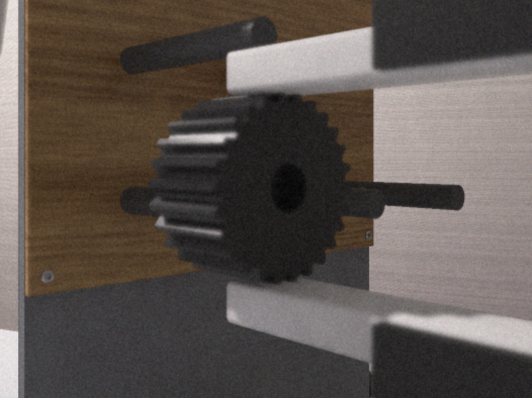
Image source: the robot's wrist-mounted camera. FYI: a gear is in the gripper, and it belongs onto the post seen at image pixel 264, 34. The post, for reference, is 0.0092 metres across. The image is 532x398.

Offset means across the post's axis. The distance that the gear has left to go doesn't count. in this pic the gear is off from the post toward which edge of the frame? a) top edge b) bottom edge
b

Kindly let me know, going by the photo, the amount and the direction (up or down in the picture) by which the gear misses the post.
Down, 35.9 mm

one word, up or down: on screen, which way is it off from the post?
down

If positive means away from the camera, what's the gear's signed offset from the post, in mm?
-24.3 mm

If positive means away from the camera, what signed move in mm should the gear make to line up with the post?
+24.3 mm
